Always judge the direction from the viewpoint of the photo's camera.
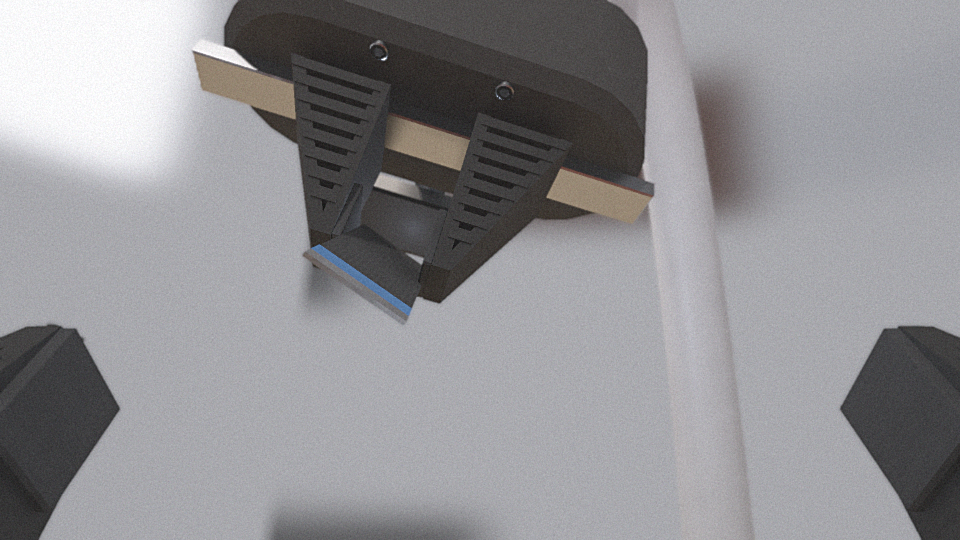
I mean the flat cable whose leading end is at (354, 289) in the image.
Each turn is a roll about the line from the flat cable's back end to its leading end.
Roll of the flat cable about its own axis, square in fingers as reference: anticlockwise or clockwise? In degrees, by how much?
Clockwise, 19°
